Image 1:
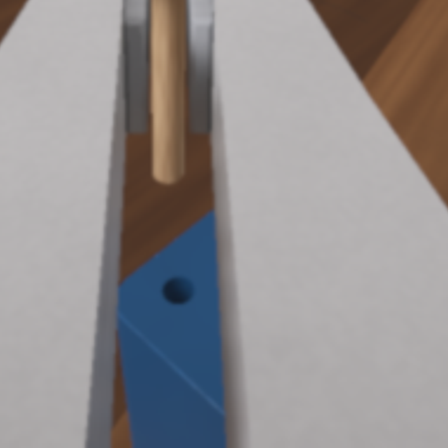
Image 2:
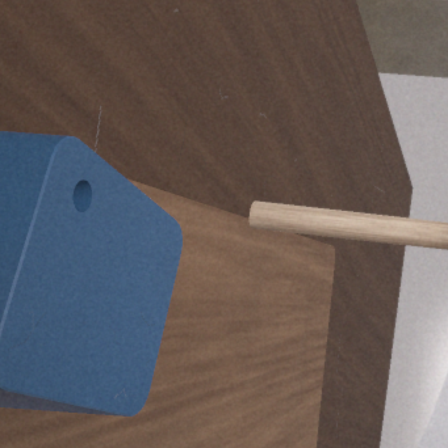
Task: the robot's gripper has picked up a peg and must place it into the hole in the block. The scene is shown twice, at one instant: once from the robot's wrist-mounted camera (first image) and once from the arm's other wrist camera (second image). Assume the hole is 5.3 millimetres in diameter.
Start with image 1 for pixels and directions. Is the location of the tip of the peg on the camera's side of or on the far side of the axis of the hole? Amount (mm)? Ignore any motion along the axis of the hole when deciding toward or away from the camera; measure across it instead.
Camera's side, 2 mm

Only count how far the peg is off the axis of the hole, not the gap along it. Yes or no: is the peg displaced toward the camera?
Yes

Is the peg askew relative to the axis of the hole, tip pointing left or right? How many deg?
Left, 3°

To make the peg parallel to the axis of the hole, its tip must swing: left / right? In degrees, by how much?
Right, 3°
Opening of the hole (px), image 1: x=178, y=290
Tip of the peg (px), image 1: x=168, y=172
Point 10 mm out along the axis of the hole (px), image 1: x=175, y=248
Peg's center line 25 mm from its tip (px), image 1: x=168, y=33
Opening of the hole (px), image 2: x=82, y=196
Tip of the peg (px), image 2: x=253, y=214
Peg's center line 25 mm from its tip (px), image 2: x=409, y=231
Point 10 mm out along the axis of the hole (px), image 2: x=144, y=200
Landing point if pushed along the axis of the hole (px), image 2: x=75, y=201
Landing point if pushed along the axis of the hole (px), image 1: x=178, y=301

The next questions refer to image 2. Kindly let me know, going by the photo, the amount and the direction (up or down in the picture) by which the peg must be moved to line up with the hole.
Up, 1 mm
